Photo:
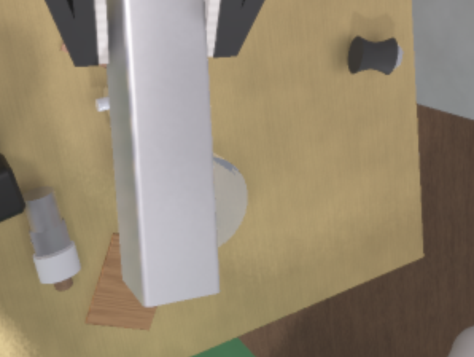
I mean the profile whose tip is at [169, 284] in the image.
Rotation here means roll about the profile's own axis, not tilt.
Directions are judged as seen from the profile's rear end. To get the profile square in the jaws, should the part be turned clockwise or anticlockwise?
Clockwise

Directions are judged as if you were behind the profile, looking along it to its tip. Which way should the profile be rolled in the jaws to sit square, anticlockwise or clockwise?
Clockwise

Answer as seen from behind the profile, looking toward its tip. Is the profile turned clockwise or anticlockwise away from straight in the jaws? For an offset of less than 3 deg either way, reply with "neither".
Anticlockwise
